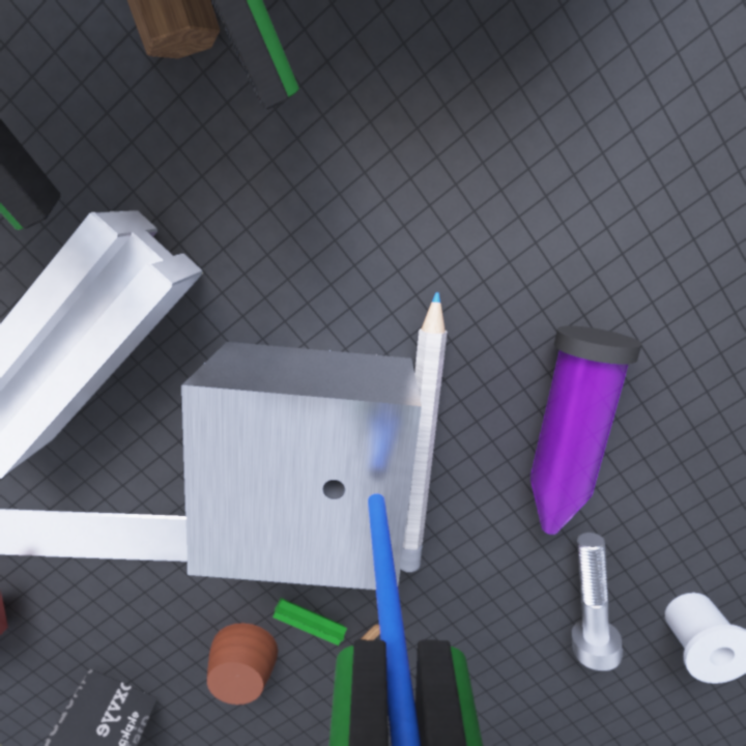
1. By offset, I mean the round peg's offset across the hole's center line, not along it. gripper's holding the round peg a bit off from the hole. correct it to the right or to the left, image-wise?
to the left

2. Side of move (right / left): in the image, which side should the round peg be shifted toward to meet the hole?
Left

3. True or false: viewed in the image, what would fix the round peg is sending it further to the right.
False

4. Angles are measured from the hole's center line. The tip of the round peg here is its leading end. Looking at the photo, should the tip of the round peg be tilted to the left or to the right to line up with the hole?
To the right.

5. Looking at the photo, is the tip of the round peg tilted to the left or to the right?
To the left.

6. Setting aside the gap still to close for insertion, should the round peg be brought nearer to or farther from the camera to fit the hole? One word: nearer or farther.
farther

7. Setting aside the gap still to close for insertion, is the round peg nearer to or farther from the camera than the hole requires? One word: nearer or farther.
nearer

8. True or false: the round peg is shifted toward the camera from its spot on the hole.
True

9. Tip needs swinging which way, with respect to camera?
Away from the camera.

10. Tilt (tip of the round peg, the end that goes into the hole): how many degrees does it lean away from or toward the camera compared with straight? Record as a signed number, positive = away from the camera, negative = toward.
-4°

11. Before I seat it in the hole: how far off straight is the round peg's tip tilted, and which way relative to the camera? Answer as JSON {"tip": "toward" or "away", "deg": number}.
{"tip": "toward", "deg": 4}
